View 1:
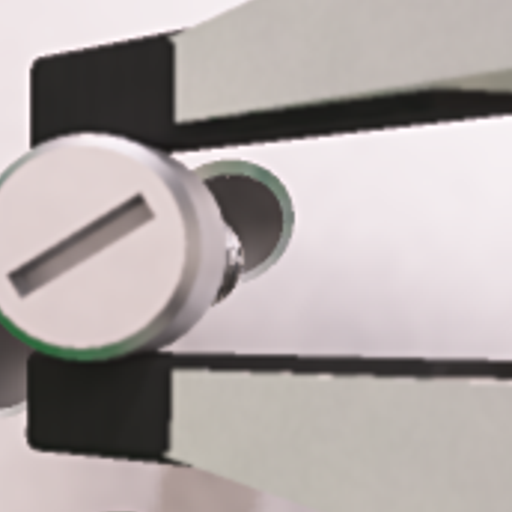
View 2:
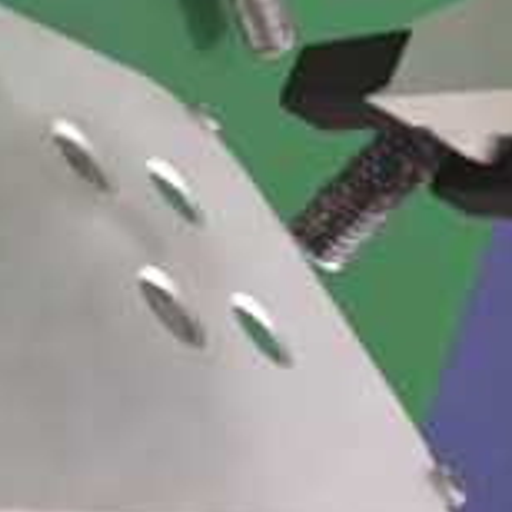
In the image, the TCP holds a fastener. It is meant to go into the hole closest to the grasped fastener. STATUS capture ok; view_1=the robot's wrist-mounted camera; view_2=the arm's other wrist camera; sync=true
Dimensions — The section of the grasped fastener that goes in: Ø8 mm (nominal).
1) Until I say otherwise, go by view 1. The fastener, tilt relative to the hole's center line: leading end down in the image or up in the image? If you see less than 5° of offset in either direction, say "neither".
Up
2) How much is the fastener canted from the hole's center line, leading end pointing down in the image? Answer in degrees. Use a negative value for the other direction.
-11
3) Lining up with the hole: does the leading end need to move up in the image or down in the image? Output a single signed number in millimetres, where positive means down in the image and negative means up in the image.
-6.4
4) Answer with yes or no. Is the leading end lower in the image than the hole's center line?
Yes
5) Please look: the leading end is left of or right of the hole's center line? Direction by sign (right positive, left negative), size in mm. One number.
0.2
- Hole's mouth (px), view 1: [224, 222]
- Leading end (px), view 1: [191, 261]
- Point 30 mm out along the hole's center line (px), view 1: [111, 121]
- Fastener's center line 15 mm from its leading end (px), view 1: [136, 254]
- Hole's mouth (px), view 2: [262, 330]
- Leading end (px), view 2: [312, 245]
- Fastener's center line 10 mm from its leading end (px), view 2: [370, 184]
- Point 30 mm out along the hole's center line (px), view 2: [468, 178]
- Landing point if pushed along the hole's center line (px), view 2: [229, 308]
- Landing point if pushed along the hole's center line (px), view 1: [235, 296]
